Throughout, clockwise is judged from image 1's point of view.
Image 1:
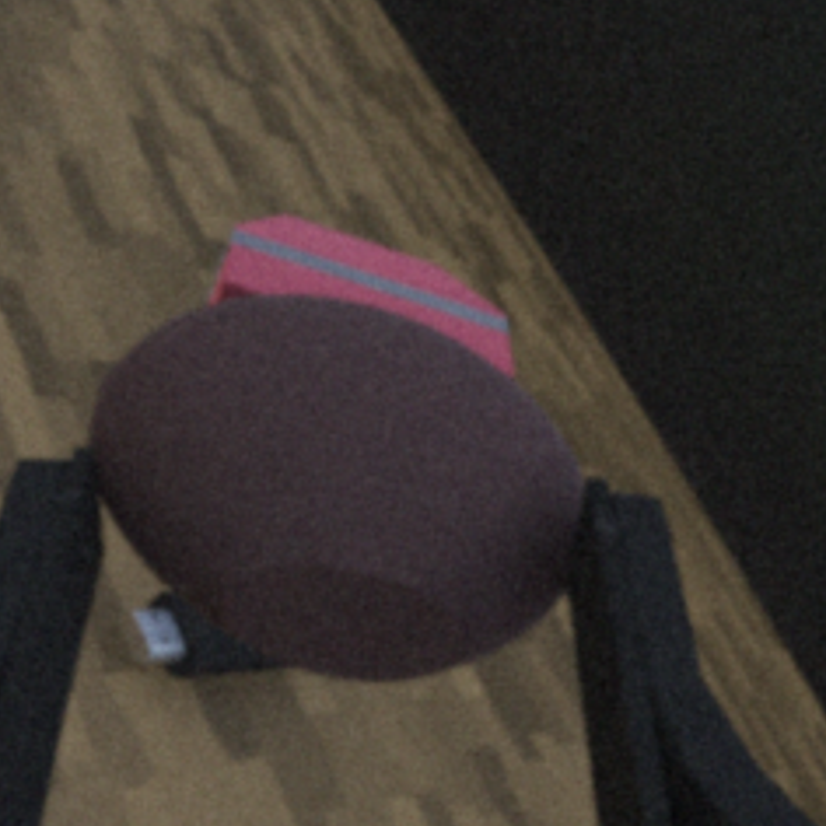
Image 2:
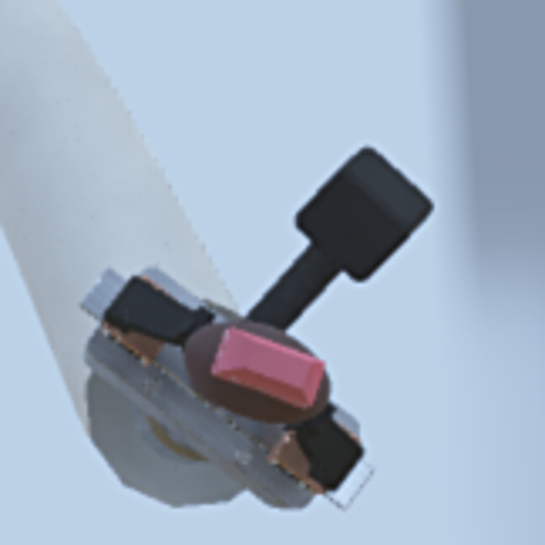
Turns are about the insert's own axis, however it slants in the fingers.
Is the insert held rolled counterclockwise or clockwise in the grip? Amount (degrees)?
18 degrees clockwise
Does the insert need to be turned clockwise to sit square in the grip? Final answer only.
No
